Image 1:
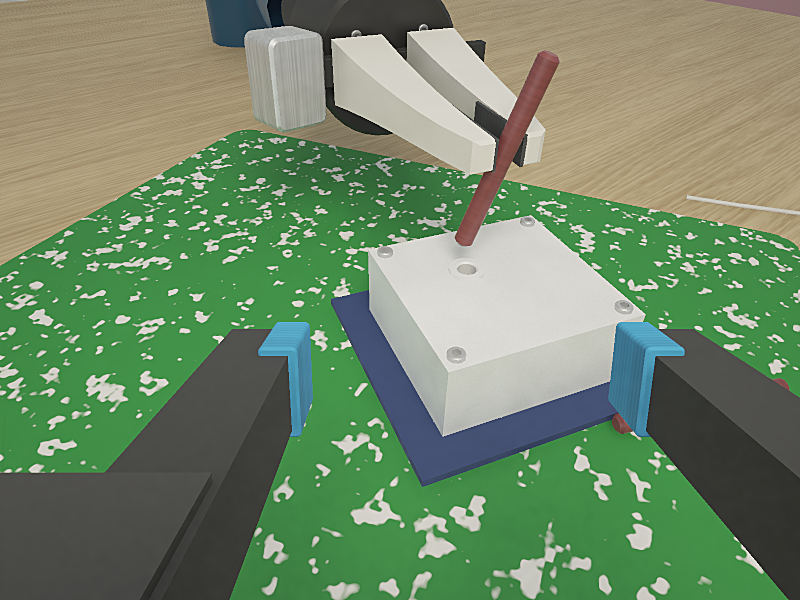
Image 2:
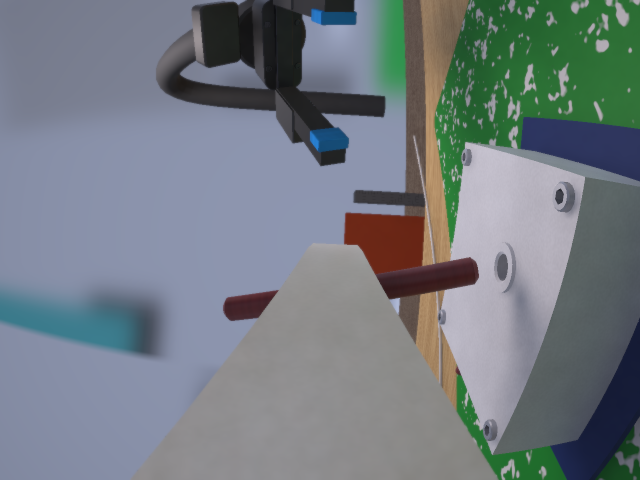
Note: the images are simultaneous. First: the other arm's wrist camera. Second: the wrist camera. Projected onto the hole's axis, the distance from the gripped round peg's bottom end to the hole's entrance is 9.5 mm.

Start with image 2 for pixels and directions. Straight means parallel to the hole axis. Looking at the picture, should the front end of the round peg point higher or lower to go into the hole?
lower

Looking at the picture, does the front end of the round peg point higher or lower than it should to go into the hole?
higher

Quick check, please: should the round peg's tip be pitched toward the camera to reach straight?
No

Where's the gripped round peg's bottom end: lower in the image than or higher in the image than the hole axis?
lower

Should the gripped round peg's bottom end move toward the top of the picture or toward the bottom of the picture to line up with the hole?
up

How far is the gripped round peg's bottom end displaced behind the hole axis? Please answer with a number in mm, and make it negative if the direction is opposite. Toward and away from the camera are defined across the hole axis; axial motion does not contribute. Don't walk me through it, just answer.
-4.2

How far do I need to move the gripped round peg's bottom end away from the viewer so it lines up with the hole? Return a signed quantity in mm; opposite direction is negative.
4.2
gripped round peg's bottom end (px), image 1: (462, 242)
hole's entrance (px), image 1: (467, 268)
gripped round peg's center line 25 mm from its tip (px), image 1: (487, 187)
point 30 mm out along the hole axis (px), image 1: (474, 200)
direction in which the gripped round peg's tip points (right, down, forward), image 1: [-0.31, 0.75, 0.59]
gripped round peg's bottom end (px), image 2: (476, 269)
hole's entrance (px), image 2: (500, 267)
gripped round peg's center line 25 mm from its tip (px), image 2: (386, 286)
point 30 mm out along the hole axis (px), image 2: (400, 263)
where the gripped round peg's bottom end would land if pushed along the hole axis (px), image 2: (507, 270)
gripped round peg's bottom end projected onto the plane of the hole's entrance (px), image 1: (460, 262)

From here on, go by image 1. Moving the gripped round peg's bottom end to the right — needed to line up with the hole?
yes
